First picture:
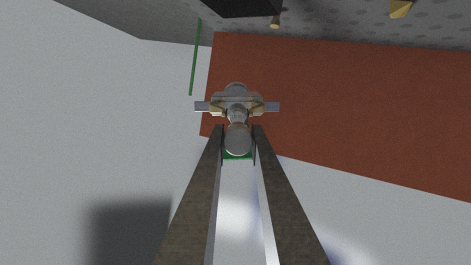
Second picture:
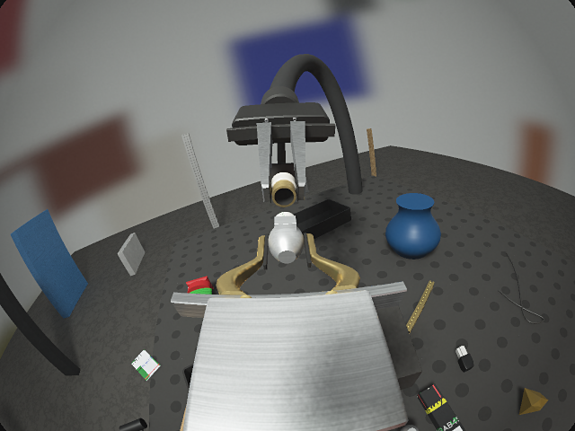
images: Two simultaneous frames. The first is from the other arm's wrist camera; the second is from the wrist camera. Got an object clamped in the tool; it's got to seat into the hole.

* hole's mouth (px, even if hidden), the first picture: [237, 132]
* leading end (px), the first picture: [237, 118]
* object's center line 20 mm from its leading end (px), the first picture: [237, 113]
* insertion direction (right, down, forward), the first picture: [0.00, 0.30, -0.95]
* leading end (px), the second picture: [285, 220]
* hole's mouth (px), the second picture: [284, 196]
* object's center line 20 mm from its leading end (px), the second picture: [286, 239]
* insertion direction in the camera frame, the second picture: [-0.03, -0.54, 0.84]
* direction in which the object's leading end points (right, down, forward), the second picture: [-0.03, -0.54, 0.84]
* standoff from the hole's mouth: 22.8 mm
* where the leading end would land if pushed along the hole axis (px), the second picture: [284, 203]
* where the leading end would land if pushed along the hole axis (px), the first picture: [237, 125]

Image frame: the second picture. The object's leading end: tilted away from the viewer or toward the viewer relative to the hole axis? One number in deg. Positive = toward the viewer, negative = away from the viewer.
0

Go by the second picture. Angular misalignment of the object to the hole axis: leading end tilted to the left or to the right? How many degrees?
0°

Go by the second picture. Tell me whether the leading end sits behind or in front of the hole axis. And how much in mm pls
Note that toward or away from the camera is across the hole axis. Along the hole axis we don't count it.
5.8 mm behind

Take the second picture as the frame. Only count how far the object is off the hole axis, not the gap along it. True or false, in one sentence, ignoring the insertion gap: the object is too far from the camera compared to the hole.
True, it is too far from the camera.
